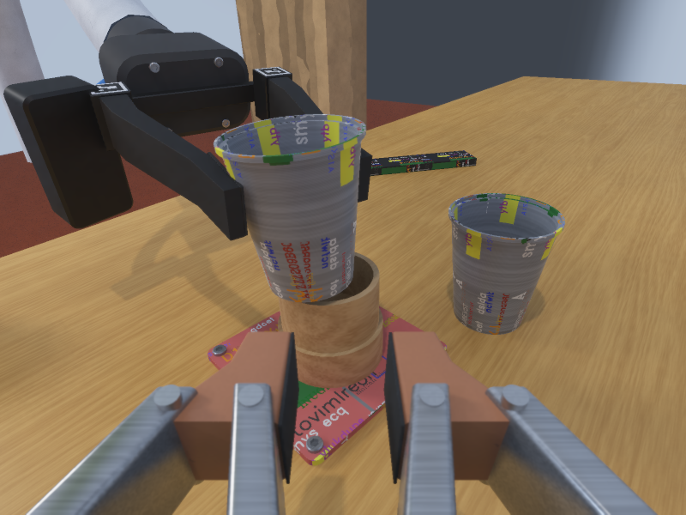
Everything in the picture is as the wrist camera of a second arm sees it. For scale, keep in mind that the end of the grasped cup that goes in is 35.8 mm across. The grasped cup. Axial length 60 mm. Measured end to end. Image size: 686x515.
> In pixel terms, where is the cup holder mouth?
(327, 274)
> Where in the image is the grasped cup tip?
(311, 276)
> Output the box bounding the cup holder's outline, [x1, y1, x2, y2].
[281, 251, 373, 301]
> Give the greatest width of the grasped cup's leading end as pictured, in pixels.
85
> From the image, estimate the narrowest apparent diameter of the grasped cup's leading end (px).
47
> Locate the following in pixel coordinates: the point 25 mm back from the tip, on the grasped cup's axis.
(303, 223)
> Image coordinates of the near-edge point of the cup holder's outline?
(330, 301)
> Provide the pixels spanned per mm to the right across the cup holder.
2.3
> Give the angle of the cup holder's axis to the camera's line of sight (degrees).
57
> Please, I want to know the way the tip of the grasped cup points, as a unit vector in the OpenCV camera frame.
[0.08, 0.85, 0.51]
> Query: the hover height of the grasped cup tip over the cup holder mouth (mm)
3.4
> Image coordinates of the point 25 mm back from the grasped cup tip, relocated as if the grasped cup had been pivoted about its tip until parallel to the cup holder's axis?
(306, 222)
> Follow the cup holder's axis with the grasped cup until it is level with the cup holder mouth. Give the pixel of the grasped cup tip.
(311, 282)
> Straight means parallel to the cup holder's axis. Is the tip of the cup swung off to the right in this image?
Yes.
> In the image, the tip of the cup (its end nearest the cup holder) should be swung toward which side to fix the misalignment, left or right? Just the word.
left
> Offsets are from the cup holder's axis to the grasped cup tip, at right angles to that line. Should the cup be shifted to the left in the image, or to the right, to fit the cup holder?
It should be shifted to the right.
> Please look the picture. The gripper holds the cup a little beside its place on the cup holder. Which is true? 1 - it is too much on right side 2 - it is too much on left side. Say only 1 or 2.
2
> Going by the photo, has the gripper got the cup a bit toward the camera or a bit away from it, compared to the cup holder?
A bit toward the camera, 6.0 mm.
